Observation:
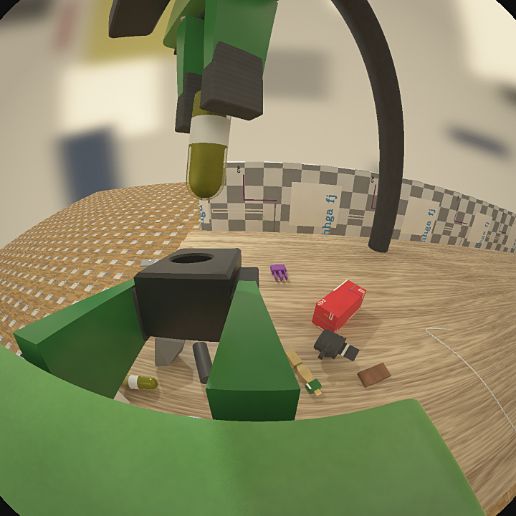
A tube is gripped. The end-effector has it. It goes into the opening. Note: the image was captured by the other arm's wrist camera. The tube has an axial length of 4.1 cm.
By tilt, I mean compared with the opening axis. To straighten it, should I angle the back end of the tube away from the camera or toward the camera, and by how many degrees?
Away from the camera, 7 degrees
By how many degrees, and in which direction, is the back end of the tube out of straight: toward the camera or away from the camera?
7°, toward the camera
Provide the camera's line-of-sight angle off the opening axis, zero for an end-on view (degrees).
78
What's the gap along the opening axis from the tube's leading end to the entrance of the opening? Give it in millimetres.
22.2 mm
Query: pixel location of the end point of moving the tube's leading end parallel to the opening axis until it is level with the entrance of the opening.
[206, 257]
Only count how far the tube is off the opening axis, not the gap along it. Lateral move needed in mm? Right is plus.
-5.7 mm
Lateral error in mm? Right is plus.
5.7 mm
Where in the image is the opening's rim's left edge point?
[171, 258]
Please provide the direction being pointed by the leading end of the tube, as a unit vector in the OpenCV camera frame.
[-0.09, 0.94, 0.32]
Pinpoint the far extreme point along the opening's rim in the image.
[191, 253]
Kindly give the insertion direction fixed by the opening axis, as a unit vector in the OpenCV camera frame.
[0.00, 0.98, 0.22]
